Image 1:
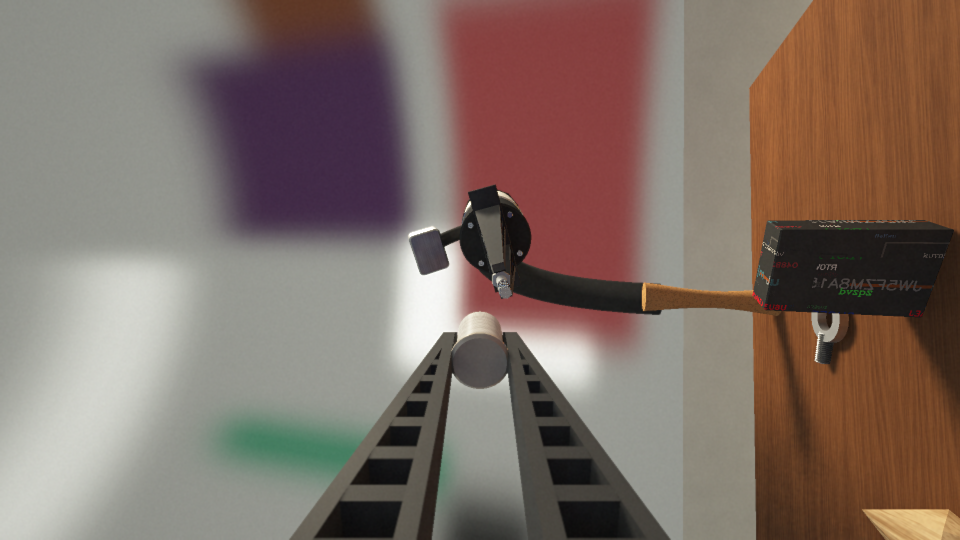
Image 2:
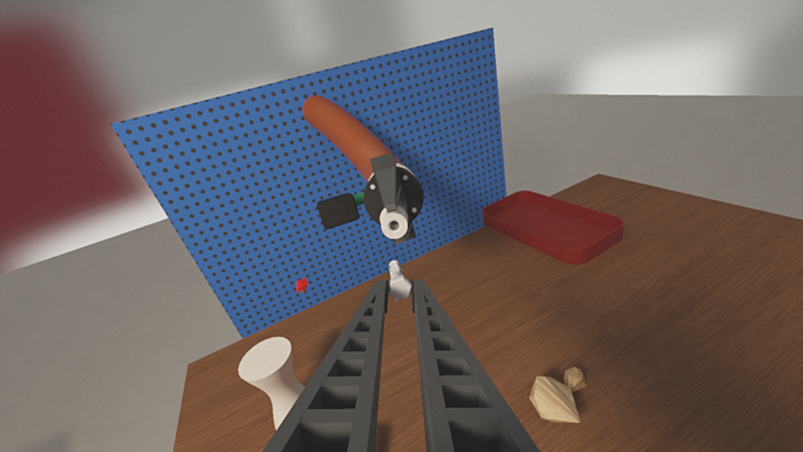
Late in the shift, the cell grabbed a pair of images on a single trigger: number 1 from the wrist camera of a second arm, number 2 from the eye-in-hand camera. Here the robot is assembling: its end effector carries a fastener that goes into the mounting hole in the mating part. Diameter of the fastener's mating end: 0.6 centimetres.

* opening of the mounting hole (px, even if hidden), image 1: (480, 332)
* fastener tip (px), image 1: (505, 292)
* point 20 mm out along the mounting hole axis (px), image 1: (480, 314)
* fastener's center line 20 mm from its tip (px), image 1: (502, 284)
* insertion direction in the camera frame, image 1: [0.00, 0.23, -0.97]
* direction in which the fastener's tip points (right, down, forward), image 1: [0.01, 0.17, -0.99]
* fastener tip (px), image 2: (394, 265)
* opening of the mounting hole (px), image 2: (394, 226)
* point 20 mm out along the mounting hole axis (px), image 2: (394, 233)
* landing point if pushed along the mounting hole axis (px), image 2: (393, 245)
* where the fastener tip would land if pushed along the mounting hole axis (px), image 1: (512, 322)
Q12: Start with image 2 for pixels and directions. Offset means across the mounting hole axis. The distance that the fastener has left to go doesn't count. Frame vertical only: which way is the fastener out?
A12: Toward the bottom
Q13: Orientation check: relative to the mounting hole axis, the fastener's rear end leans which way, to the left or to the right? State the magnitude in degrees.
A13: right, 3.4°
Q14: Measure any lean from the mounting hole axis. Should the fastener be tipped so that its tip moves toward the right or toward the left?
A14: Its tip should move toward the right.
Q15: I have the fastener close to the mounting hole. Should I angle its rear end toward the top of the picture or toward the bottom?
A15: Bottom
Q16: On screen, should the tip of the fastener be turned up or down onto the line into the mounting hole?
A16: up
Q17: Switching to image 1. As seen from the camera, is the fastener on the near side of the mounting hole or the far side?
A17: near
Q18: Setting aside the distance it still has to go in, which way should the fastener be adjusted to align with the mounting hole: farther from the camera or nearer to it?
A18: Farther
